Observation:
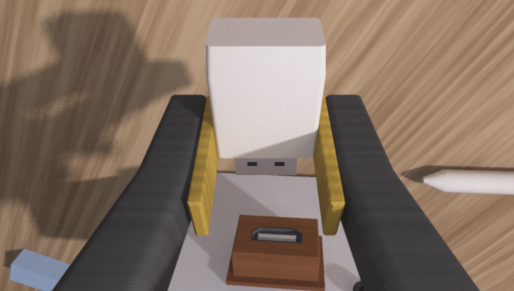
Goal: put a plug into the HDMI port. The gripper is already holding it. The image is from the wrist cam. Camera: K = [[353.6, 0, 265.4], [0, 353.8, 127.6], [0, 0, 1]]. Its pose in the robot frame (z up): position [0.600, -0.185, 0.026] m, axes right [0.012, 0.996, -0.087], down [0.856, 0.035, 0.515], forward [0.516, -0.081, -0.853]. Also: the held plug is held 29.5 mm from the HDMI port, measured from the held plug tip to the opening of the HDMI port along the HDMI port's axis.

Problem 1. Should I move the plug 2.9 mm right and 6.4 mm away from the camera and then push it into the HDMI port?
Not yet. Swing the plug's back end 13° away from the camera, pivoting on its tip. Roll it 5° clockwise, as seen from its back end. Then make that move, and push it straight in.

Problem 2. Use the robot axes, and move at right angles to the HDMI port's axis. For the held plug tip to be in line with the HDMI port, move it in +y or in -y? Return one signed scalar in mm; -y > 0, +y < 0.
-2.4

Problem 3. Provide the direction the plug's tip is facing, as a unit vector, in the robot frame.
[0.97, -0.03, -0.22]

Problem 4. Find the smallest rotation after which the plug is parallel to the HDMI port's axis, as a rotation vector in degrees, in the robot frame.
[0, -13, 2]
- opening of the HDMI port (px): (277, 234)
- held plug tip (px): (265, 168)
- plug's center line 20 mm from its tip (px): (265, 104)
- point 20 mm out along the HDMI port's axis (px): (277, 181)
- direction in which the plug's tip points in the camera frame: [0.00, 0.72, 0.70]
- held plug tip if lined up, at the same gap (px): (277, 152)
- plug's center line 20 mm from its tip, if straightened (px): (264, 91)
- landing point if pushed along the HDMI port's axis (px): (267, 252)
